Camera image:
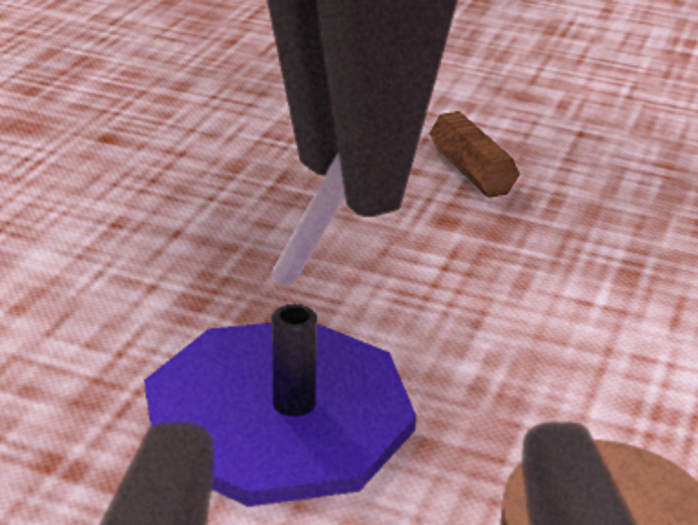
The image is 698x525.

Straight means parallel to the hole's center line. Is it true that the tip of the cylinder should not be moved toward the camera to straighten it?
No
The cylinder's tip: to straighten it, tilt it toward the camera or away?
Toward, by 20.0°.
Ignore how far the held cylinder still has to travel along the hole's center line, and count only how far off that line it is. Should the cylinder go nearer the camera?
Yes
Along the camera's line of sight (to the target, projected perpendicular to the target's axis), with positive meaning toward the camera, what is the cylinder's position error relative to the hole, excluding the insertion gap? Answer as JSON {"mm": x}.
{"mm": -2}
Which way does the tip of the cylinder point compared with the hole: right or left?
Left
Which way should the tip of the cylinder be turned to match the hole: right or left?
Right
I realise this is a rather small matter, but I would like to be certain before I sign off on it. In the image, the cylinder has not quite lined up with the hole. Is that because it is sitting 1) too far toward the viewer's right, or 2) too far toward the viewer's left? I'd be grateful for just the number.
2
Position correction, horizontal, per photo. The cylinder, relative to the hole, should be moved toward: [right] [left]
Right
